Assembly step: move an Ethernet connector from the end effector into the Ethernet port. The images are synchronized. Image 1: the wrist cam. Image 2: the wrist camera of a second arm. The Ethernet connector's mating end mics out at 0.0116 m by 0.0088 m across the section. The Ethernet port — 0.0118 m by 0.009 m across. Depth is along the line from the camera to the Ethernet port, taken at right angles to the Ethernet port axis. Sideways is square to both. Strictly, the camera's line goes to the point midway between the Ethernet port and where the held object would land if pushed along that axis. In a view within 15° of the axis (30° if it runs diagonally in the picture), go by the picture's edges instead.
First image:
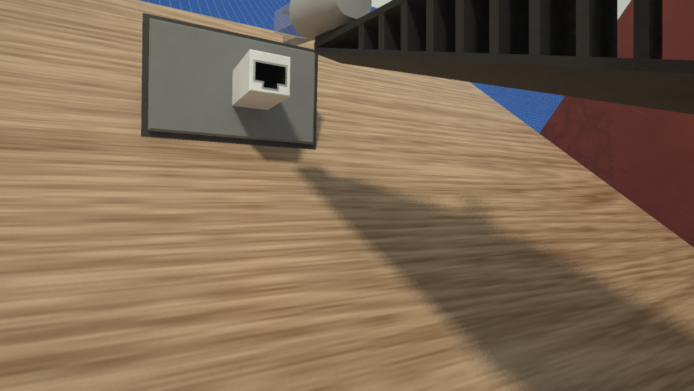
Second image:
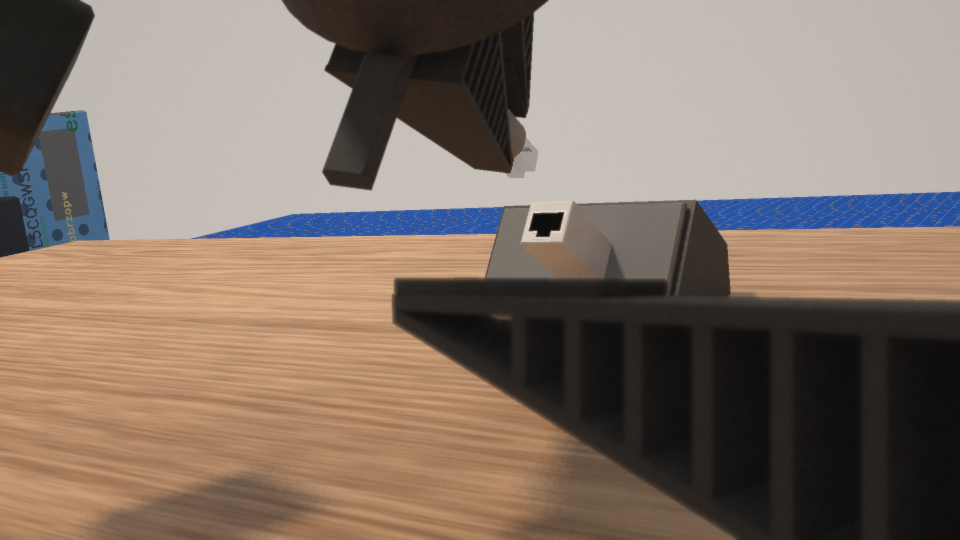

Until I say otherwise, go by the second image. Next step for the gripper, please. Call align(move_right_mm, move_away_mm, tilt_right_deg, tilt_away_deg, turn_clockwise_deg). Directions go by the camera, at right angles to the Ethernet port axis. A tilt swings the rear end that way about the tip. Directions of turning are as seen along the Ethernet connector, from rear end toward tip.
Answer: align(-6.9, -6.5, 0, 10, 1)
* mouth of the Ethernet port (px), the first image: (270, 73)
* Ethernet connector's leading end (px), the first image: (290, 26)
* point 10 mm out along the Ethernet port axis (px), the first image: (278, 66)
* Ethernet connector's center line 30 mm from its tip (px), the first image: (342, 3)
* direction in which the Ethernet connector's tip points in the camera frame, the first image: [-0.58, -0.15, 0.80]
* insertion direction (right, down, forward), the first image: [-0.48, -0.03, 0.88]
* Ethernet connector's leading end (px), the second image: (520, 161)
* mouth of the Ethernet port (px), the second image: (546, 221)
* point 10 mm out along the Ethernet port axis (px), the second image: (532, 207)
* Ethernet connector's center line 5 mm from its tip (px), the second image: (514, 155)
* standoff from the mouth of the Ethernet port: 22.2 mm
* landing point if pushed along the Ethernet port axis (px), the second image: (551, 196)
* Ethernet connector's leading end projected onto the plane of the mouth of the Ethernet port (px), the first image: (270, 48)
